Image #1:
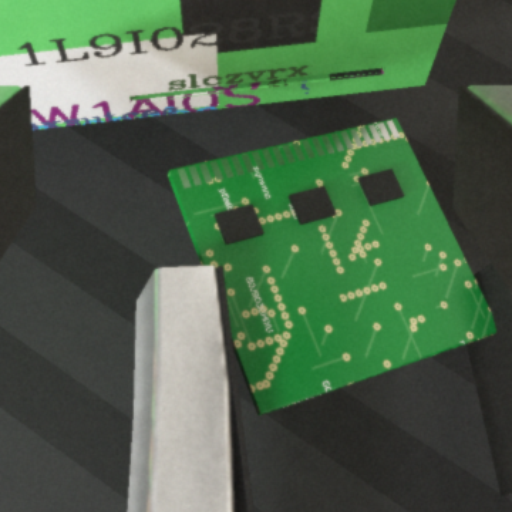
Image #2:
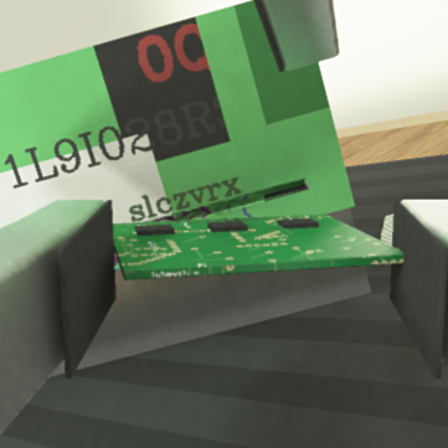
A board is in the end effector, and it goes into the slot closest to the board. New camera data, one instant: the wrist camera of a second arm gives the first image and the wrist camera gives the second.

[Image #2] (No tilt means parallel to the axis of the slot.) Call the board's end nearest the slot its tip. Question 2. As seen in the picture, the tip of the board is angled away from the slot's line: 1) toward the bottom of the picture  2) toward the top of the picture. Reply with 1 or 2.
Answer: 1

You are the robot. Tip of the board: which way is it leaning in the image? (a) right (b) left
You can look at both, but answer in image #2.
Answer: b

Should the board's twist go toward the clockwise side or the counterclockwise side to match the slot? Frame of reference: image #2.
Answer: counterclockwise

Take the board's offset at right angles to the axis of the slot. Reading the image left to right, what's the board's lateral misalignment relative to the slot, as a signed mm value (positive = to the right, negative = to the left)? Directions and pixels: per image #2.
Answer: +4 mm

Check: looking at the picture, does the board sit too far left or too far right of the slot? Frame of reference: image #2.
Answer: Too far right

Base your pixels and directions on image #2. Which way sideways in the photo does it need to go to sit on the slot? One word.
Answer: left
